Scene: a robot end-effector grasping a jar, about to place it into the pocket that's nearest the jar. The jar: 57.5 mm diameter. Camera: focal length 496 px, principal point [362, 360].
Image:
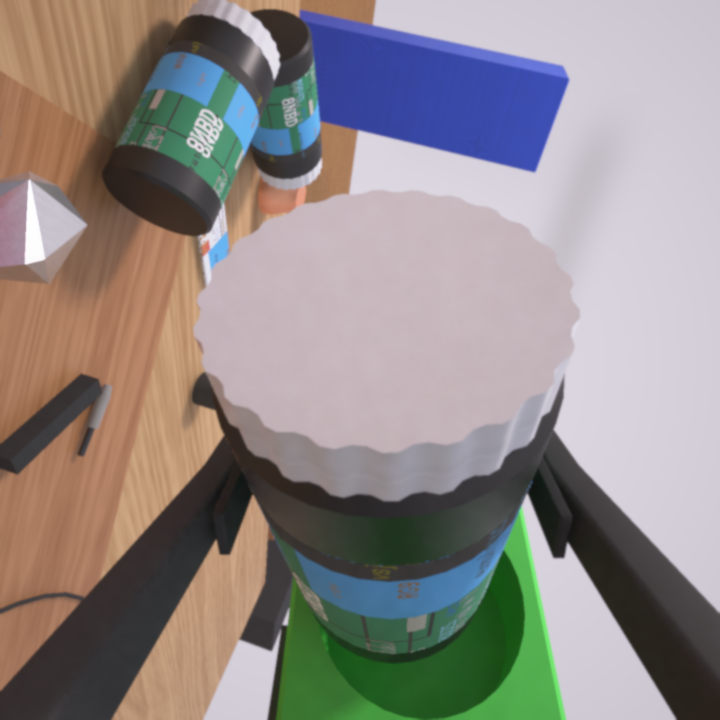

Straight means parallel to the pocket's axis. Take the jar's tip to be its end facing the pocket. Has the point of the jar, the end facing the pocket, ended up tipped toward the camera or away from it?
Away from it
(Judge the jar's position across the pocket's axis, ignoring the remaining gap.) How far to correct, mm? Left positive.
-8.9 mm
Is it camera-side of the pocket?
No.
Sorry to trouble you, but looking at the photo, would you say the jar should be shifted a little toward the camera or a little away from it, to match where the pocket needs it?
toward
